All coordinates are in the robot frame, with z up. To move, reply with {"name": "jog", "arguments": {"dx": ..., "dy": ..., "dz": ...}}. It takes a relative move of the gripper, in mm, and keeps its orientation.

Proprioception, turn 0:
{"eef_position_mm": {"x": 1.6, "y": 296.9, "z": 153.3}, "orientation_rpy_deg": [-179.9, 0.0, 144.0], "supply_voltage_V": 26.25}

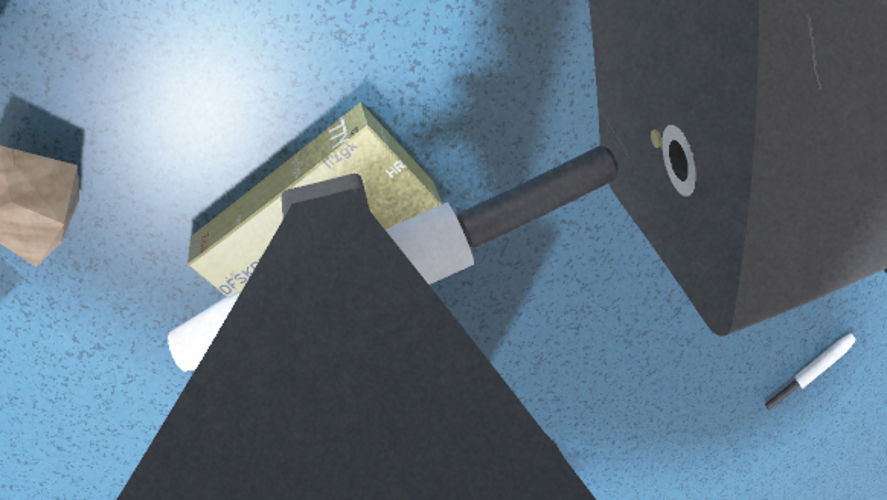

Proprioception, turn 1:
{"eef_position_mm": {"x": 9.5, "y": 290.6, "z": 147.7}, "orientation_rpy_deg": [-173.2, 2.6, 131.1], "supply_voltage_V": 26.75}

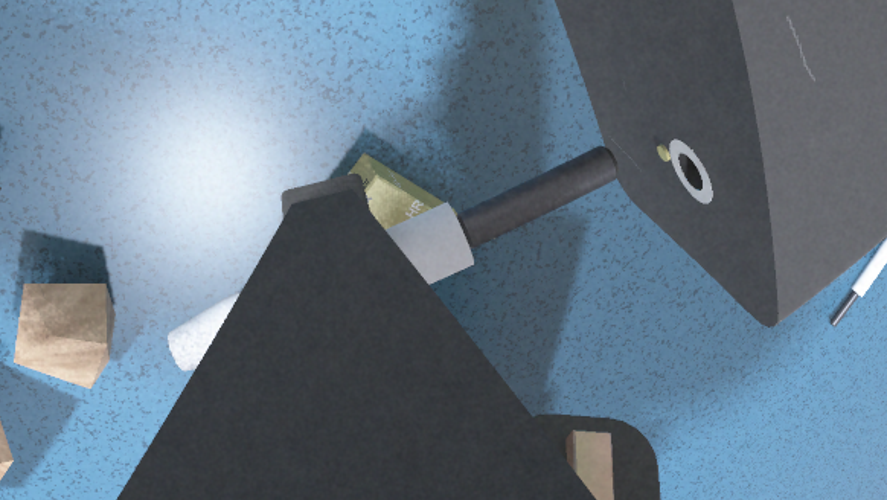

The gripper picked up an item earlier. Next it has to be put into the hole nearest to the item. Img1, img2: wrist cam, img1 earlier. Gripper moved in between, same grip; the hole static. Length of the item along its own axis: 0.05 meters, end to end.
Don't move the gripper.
{"name": "jog", "arguments": {"dx": 0.0, "dy": 0.0, "dz": 0.0}}
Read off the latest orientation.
[-173.2, 2.6, 131.1]
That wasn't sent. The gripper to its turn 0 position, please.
{"name": "jog", "arguments": {"dx": -7.9, "dy": 6.3, "dz": 5.6}}
